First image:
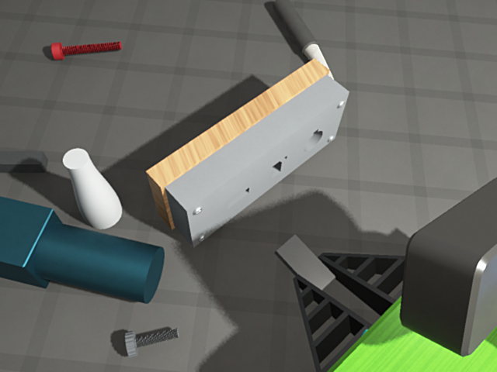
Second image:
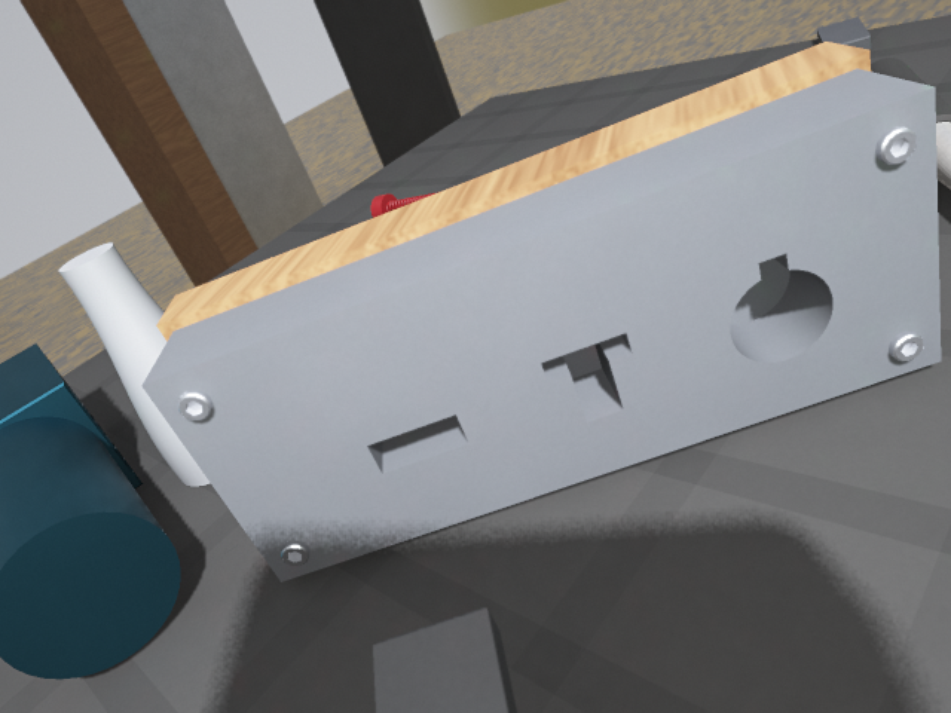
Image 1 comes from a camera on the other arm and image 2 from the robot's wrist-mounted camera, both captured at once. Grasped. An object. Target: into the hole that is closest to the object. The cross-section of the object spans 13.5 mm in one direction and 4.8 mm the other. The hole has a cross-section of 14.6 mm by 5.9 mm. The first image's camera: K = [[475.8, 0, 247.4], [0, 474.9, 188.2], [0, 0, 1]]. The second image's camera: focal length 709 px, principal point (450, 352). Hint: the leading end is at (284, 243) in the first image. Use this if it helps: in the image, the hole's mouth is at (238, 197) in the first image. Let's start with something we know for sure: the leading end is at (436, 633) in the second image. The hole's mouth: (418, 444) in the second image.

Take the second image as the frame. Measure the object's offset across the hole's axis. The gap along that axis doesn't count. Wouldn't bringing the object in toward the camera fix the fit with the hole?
Yes
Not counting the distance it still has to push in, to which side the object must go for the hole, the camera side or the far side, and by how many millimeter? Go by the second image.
To the camera side, 1 mm.
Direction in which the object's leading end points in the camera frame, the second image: [-0.13, -0.58, 0.80]
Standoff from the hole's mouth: 34 mm
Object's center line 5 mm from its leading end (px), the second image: (441, 675)
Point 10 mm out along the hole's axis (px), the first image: (251, 210)
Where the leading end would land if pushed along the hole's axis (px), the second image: (423, 449)
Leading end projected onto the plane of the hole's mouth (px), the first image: (239, 198)
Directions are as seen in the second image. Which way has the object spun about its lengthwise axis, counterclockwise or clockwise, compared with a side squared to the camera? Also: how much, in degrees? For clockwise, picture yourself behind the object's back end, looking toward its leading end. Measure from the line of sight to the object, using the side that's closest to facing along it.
16 degrees counterclockwise
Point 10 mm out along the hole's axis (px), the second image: (420, 486)
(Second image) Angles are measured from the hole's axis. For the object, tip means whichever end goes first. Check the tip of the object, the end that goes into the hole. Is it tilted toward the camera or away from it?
Toward the camera
